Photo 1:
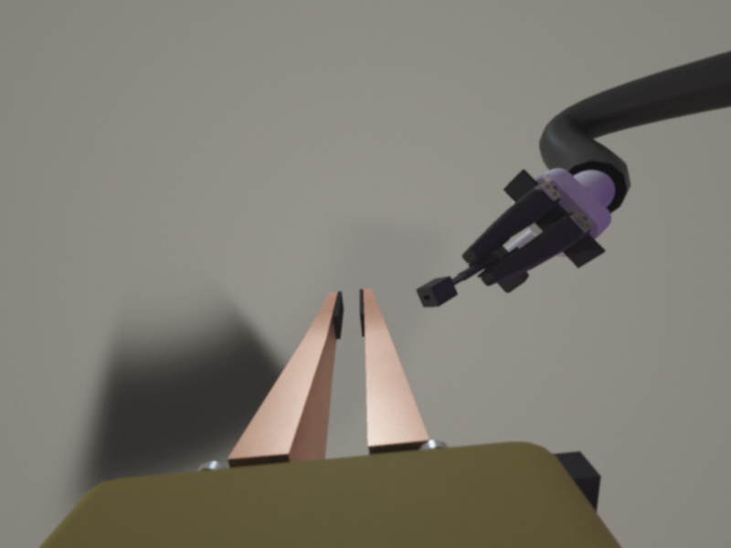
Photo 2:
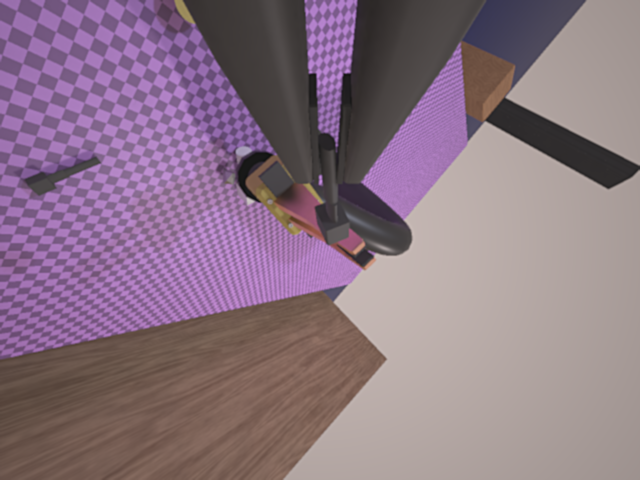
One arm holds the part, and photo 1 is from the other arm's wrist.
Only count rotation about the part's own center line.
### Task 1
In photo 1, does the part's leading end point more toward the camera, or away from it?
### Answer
Toward
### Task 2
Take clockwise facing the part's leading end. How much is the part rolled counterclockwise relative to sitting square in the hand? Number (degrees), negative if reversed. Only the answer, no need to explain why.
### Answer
-22
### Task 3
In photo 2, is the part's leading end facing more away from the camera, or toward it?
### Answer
Away
